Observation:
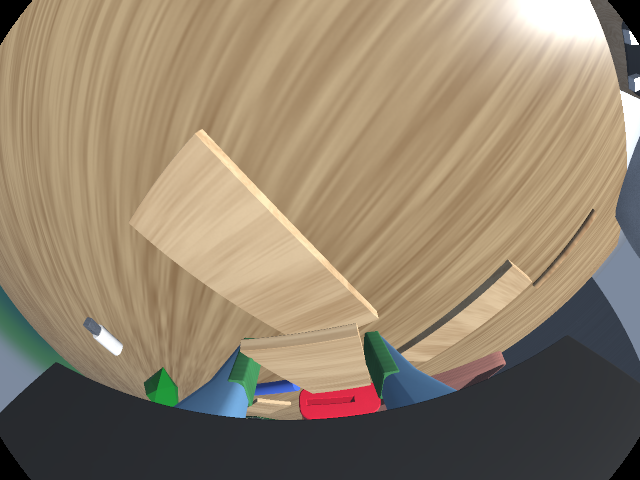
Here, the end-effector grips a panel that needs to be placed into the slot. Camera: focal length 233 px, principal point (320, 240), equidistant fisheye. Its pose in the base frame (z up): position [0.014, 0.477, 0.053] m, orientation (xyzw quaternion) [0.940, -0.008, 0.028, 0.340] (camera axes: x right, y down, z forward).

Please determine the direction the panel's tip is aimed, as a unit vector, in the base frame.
[0.24, -0.97, -0.07]
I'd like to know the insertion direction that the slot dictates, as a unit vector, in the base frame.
[0.00, -1.00, 0.00]
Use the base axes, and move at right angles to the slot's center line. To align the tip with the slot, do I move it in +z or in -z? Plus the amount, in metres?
0.0002 m +z
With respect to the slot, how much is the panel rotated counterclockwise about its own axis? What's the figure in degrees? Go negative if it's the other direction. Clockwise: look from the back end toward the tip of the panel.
1
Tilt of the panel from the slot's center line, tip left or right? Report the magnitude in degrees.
13° right
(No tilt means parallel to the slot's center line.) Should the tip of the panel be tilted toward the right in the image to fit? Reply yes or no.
no
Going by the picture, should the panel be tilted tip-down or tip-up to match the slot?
tip-down
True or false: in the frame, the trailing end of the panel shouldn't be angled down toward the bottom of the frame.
True
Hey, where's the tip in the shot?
(341, 387)
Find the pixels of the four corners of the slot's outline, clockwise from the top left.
(306, 399), (353, 396), (354, 401), (306, 404)
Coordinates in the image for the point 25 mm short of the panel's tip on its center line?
(334, 380)
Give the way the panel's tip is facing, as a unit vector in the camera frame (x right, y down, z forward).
[0.23, 0.69, 0.69]
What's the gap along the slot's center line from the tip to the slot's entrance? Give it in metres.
Hard to tell from nearly end-on: roughly 0.0330 to 0.0550 m. A look from the side would help.
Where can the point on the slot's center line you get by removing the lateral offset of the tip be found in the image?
(333, 387)
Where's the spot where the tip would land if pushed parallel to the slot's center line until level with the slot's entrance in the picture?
(336, 400)
